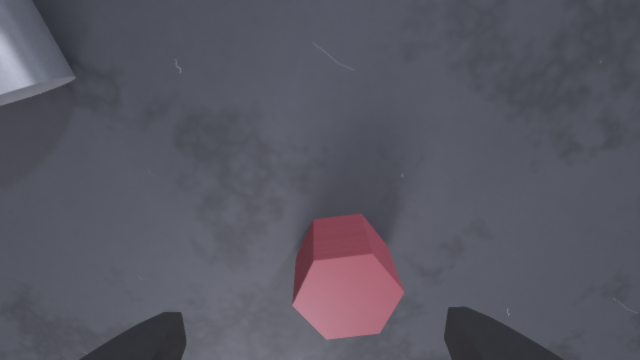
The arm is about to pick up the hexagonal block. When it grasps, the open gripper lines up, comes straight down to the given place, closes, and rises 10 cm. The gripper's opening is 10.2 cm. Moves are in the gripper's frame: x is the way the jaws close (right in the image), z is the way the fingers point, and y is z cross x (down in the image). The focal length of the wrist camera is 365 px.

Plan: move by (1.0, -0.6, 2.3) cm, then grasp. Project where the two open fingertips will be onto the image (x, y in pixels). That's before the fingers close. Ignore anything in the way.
(222, 277) and (452, 273)

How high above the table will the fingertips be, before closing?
1.2 cm

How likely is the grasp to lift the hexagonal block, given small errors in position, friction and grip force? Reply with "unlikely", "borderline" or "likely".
likely
